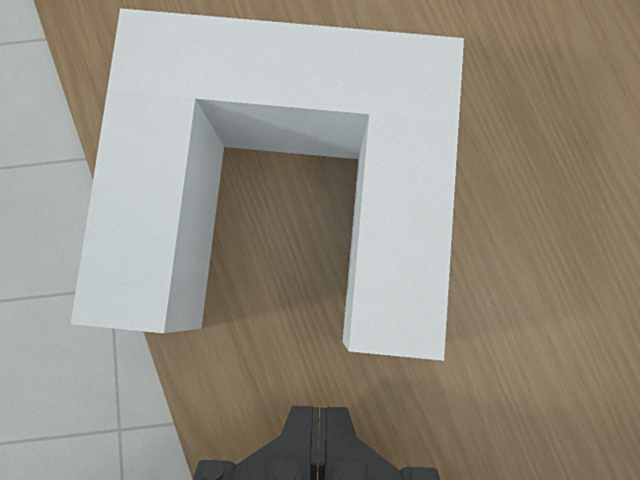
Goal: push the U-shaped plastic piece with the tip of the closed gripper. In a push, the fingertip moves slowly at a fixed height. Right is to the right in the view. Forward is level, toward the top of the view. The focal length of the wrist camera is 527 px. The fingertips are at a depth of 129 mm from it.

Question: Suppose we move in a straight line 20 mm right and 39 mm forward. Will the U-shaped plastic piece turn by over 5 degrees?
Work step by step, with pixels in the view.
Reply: The push goes from (319, 422) to (399, 263).
In the view, it goes mostly up.
The center of mass is at (282, 172). Projected to the push's height, it's at (284, 177).
The push's line passes right of the center of mass.
Pushing up, right of the center of mass, turns it counterclockwise.
Answer: Yes

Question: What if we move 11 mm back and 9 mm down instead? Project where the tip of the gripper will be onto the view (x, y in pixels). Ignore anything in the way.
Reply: (319, 457)

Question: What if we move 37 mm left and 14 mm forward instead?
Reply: (170, 364)
